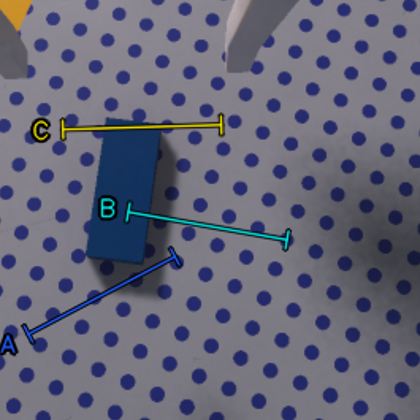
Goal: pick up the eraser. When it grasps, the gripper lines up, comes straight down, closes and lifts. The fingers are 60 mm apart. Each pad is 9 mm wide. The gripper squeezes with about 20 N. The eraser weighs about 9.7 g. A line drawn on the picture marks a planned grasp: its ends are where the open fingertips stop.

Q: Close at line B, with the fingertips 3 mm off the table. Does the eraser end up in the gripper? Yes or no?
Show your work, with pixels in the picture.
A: Open fingertips: [128, 212] and [287, 239]
Way in: a finger hits the eraser at [122, 221].
Answer: No
